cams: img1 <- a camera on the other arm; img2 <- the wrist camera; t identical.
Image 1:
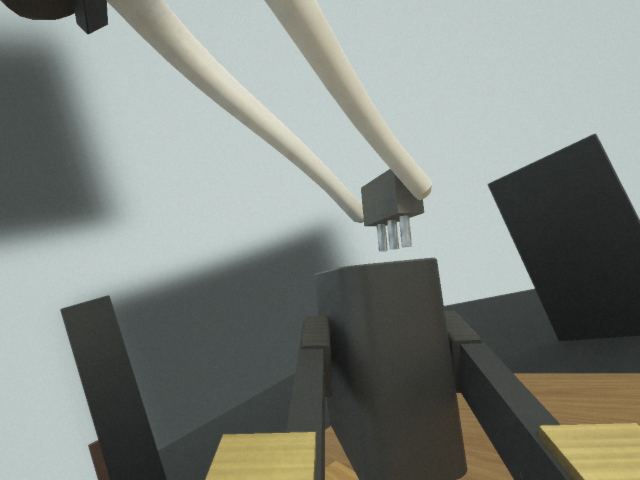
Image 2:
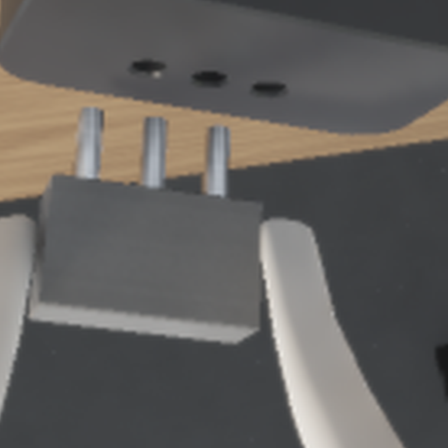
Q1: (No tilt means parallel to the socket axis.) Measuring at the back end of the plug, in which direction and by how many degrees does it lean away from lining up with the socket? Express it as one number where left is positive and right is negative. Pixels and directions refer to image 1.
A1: -2°
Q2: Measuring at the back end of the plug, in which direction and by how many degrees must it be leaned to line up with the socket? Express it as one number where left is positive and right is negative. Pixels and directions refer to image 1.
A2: +2°
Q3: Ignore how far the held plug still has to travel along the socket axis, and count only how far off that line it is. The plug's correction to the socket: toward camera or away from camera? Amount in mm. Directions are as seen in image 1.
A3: Away from camera, 3.5 mm.
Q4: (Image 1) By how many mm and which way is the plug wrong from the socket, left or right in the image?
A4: 5.9 mm right
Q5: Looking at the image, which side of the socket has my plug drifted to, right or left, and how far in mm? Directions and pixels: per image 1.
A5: Right, 5.9 mm
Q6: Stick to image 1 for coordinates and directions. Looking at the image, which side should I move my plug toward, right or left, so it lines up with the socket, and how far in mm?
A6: Left, 5.9 mm
